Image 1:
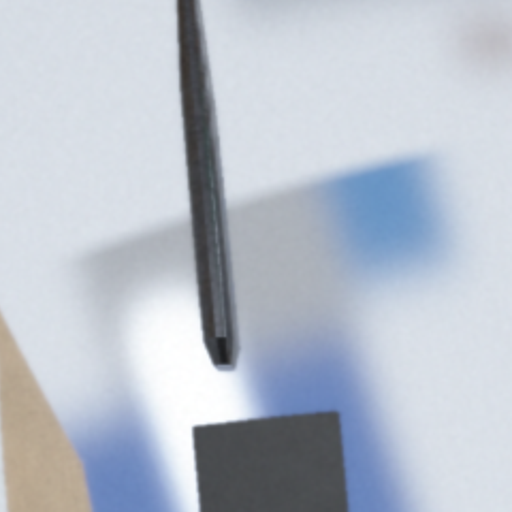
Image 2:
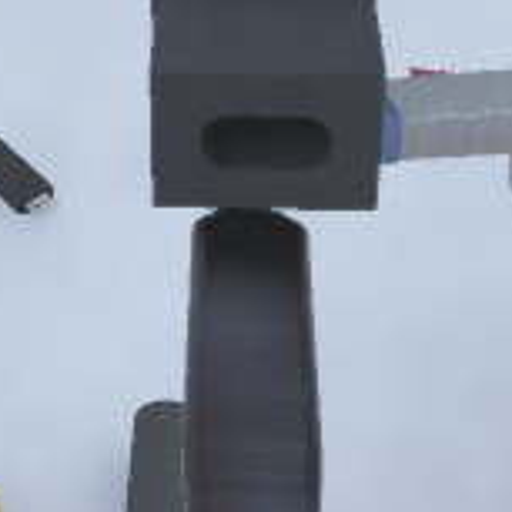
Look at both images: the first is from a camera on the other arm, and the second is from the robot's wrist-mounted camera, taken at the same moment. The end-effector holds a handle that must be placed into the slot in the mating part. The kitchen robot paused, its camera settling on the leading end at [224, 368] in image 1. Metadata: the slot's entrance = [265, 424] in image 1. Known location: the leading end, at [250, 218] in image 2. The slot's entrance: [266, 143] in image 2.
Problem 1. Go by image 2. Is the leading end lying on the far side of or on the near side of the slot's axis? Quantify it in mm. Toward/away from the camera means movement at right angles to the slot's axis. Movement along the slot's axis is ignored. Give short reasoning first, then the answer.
Image 2: leading end at [250, 218], slot at [266, 143]
Image 1: leading end at [224, 368], slot at [265, 424]
Let g be the gap along the axis, d the offset away from image 2's camera, and s the offset to the right in image 2
s ≈ -2.4 mm
In image 2 it looks 9.9 mm out along the axis: 0.48 g + 0.88 d + 0.01 s = 9.9
In image 1 it looks 10.0 mm out along the axis: 1.0 g + 0.07 s = 10.0
Solving: g = 10.2 mm, d = 5.7 mm
Final answer: Far side, 5.7 mm
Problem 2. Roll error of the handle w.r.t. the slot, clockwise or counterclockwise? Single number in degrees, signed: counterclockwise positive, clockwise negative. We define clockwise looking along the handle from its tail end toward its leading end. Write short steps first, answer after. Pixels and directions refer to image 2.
Across its leading end, its midline runs from [215, 216] to [284, 221]
Matched to the slot, that would run from [215, 218] to [284, 219]
So it's rolled about 3° clockwise
Final answer: -3
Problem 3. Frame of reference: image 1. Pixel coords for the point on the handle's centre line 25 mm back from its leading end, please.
[210, 229]
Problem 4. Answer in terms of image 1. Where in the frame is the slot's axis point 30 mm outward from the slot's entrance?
[247, 249]
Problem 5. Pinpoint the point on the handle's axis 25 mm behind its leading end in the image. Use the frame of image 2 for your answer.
[251, 325]
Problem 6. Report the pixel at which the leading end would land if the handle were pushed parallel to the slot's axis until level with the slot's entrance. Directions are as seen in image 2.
[250, 180]
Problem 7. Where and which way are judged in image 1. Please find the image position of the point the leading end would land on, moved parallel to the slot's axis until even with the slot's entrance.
[230, 428]
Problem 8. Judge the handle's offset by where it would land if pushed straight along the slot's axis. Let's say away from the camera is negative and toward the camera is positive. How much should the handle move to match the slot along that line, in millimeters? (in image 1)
+2.3 mm
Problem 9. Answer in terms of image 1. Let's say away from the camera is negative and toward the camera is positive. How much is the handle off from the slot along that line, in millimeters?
-2.3 mm
